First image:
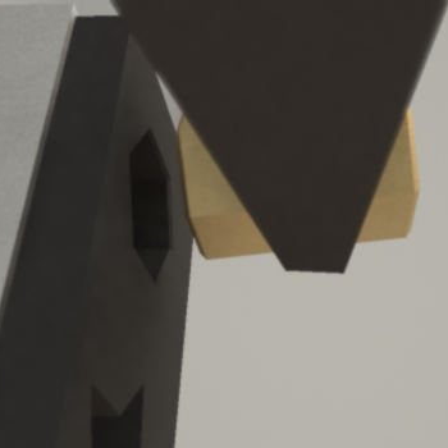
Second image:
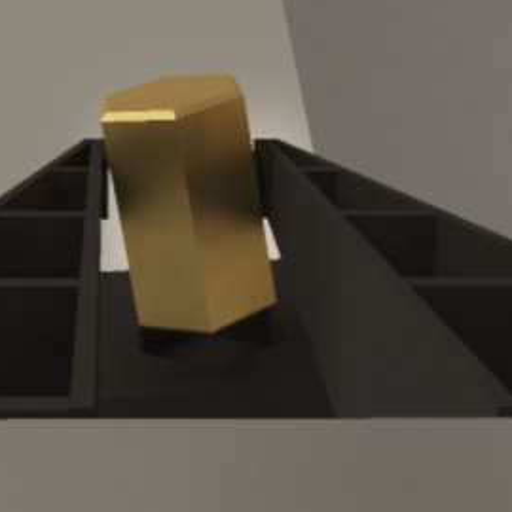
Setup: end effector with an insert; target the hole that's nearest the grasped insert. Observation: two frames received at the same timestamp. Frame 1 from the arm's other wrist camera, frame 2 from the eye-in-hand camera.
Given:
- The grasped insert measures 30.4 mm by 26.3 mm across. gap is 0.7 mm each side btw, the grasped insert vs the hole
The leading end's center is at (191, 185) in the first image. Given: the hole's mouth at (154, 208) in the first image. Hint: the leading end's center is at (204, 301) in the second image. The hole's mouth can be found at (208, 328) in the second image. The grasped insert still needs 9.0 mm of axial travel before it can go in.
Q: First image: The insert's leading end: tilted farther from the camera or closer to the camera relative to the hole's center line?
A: closer

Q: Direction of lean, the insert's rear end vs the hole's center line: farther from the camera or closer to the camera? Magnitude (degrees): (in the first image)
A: farther, 3 degrees

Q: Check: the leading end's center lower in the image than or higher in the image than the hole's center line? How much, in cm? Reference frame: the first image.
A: higher, 0.45 cm

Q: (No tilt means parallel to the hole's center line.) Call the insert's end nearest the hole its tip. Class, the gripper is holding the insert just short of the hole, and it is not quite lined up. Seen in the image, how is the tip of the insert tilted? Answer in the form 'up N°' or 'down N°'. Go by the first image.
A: down 5°

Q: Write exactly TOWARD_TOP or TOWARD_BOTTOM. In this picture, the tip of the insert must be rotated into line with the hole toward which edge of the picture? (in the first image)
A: TOWARD_TOP

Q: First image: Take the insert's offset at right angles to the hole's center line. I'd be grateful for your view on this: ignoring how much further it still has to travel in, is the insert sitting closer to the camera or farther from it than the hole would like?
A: closer

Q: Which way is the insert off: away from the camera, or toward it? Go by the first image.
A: toward

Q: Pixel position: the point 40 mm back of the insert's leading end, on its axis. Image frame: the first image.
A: (388, 164)

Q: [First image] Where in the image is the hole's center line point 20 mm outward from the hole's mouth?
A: (250, 206)

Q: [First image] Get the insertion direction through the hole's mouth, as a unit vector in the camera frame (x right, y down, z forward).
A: [-1.00, 0.02, -0.01]

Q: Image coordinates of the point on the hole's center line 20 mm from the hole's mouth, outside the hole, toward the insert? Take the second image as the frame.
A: (203, 237)

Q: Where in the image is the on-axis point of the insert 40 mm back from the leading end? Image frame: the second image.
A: (171, 109)

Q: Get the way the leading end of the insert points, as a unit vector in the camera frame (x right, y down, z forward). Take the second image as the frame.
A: [0.18, 0.95, 0.25]

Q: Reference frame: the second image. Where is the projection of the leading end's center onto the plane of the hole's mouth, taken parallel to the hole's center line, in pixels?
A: (207, 342)

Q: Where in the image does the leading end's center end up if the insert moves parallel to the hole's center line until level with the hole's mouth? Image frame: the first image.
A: (145, 186)

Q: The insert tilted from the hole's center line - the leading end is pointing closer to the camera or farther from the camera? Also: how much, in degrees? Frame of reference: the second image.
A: farther, 1 degree

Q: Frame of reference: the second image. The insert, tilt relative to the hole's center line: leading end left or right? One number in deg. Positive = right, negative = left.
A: +6

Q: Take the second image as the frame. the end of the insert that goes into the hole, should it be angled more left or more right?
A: left
